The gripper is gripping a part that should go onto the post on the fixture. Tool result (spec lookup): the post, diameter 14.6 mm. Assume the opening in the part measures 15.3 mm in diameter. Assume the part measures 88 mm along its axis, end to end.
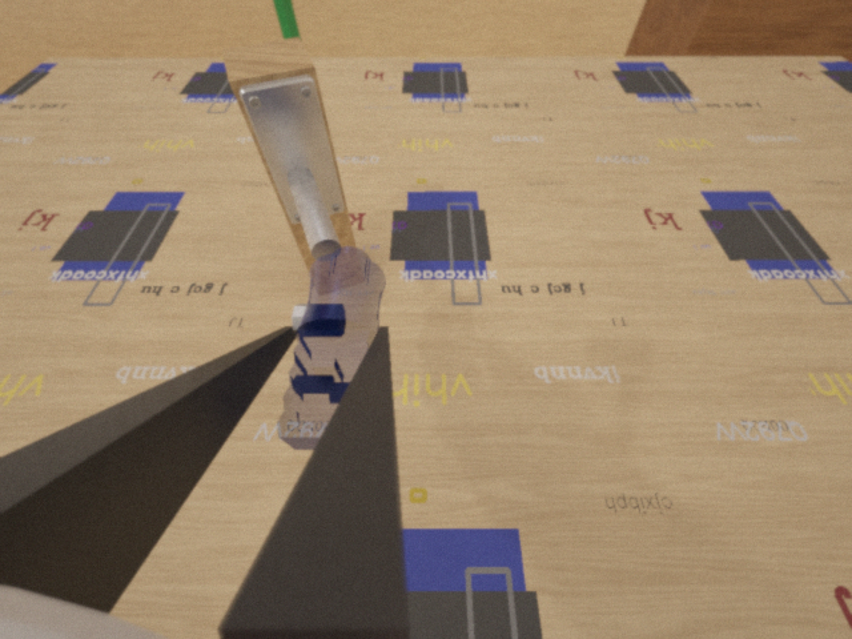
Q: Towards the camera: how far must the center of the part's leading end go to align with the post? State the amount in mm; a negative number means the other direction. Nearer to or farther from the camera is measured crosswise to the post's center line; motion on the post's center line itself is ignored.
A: +2.9
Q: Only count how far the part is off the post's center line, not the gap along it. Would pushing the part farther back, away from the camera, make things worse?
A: Yes
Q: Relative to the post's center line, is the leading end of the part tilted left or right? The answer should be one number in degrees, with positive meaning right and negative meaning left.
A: +23
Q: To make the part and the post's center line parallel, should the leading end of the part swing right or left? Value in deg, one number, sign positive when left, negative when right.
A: +23
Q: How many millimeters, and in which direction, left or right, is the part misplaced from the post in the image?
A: 9.8 mm, right
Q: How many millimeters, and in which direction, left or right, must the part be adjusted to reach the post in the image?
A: 9.8 mm, left
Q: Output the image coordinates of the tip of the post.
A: (326, 250)
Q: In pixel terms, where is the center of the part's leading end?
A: (351, 259)
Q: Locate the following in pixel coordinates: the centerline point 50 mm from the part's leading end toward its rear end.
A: (338, 349)
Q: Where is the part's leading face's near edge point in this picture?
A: (346, 245)
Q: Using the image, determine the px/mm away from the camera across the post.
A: 1.5
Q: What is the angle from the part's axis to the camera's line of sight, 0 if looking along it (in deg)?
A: 49°
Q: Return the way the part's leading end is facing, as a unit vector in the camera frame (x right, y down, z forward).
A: [0.00, -0.84, 0.54]
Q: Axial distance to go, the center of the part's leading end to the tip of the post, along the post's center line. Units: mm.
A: 7.9 mm
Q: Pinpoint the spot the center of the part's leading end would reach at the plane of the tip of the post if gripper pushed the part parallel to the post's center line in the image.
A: (347, 248)
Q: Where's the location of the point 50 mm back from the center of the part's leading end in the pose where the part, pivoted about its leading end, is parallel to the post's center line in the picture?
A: (384, 340)
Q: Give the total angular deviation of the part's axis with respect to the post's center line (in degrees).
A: 23°
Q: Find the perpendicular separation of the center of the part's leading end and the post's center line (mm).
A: 10.2 mm
